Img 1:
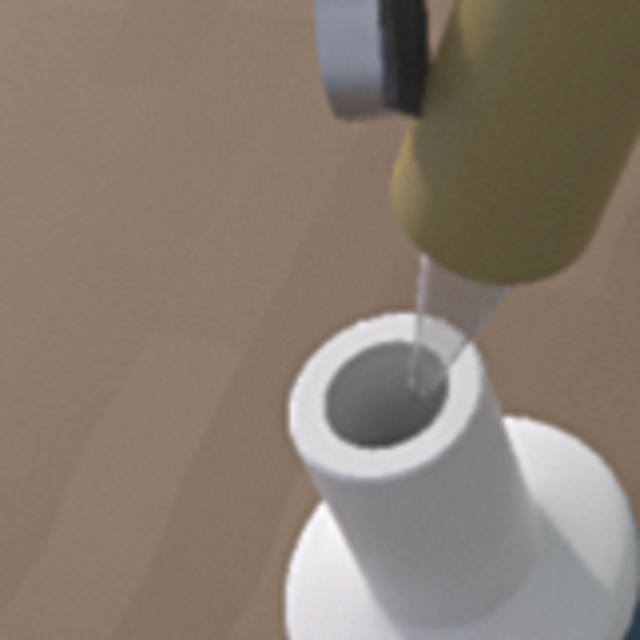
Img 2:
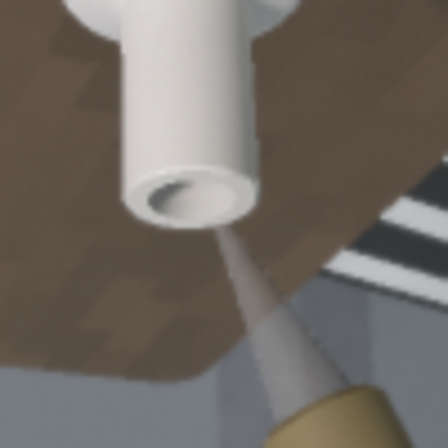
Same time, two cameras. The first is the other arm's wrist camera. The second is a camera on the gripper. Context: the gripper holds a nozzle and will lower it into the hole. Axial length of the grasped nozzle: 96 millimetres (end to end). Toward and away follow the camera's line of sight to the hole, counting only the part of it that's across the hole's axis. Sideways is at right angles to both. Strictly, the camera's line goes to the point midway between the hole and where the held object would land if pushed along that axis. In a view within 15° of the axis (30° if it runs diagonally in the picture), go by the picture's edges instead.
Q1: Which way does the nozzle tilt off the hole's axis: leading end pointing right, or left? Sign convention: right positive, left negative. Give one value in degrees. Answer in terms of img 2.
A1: -24
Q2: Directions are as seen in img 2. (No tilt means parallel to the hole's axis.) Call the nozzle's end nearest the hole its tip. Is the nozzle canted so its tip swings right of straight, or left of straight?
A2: Left
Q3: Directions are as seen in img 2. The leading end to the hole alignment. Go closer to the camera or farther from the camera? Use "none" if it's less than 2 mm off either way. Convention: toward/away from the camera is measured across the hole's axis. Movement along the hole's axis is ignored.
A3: none
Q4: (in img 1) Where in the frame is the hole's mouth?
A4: (386, 394)
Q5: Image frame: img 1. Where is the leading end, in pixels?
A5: (422, 384)
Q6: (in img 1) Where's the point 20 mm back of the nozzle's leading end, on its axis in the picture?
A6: (478, 243)
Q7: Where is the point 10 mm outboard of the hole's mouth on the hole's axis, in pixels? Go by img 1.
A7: (358, 328)
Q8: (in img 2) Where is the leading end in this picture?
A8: (222, 226)
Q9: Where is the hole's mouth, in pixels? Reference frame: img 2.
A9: (191, 200)
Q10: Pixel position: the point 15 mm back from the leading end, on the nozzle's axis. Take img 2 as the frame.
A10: (280, 337)
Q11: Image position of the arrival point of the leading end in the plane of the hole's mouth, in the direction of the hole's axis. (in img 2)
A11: (221, 204)
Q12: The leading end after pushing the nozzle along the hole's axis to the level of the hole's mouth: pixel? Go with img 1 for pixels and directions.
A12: (429, 401)
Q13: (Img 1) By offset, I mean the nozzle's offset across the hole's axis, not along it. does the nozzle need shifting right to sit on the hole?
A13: no
